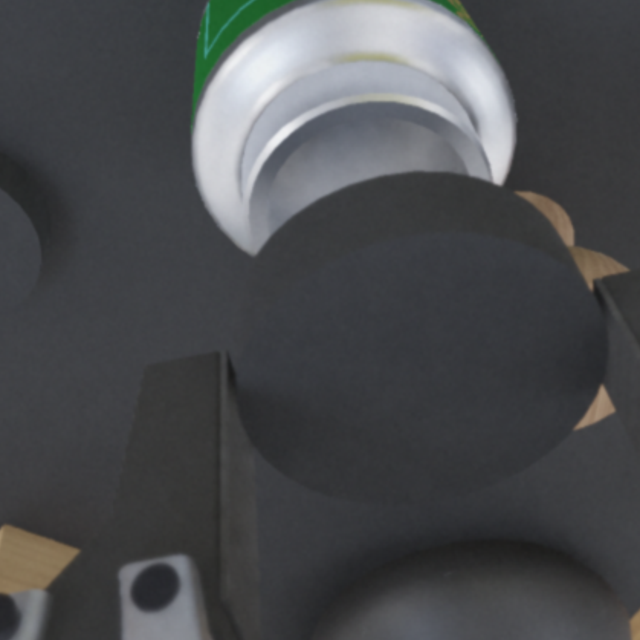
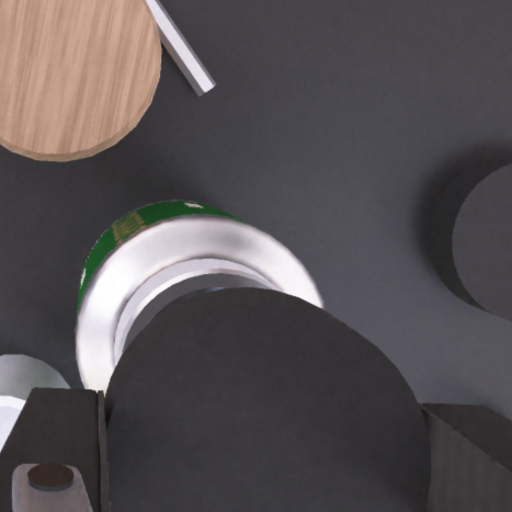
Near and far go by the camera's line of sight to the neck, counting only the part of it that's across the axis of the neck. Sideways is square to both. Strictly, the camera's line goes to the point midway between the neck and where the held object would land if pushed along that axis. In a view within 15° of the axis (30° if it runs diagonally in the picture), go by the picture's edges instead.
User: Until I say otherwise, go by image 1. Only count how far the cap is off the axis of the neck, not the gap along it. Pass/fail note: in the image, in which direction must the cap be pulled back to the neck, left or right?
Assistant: Left
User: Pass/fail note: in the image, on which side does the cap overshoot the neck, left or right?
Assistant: Right
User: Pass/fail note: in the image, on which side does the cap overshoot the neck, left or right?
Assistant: Right
